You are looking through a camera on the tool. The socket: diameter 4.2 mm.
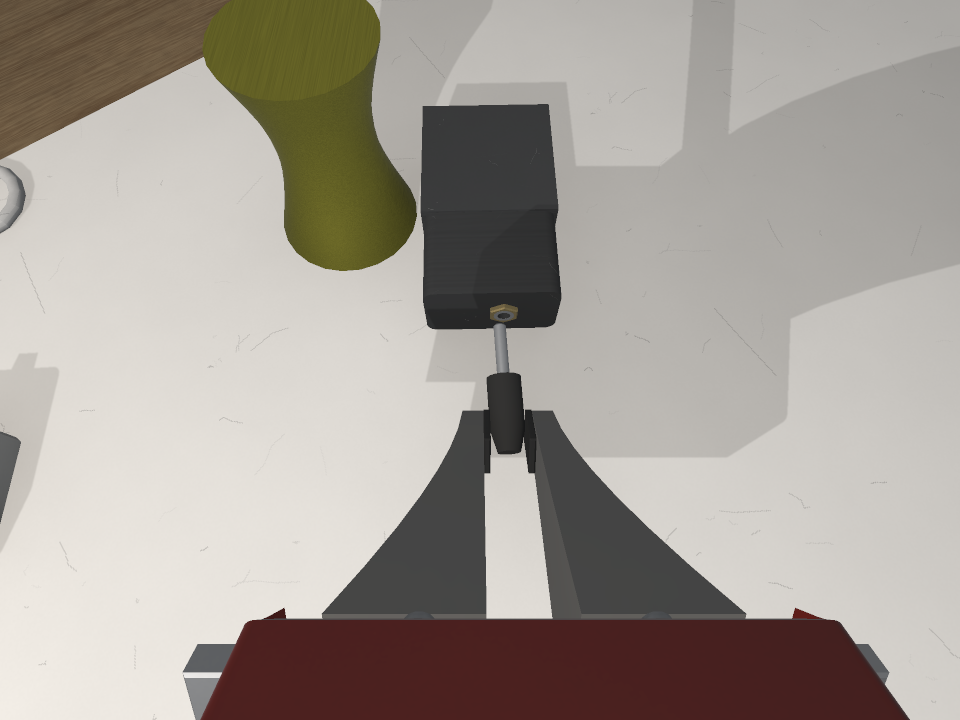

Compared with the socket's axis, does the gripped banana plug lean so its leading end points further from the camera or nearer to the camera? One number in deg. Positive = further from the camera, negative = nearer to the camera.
-4

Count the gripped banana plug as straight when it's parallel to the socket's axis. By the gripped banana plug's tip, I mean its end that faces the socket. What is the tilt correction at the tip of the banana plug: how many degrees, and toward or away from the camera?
4° away from the camera

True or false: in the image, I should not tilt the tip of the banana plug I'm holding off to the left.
True

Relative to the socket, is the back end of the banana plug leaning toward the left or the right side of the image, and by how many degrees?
Toward the right side, 2 degrees
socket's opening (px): (503, 315)
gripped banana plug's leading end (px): (499, 324)
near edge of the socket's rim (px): (503, 312)
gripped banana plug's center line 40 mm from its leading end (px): (509, 447)
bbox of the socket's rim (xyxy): [497, 312, 510, 318]
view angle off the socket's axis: 62°
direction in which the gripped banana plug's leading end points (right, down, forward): [-0.06, -0.94, 0.33]
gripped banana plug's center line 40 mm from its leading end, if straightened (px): (504, 445)
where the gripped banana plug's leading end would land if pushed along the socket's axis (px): (499, 314)
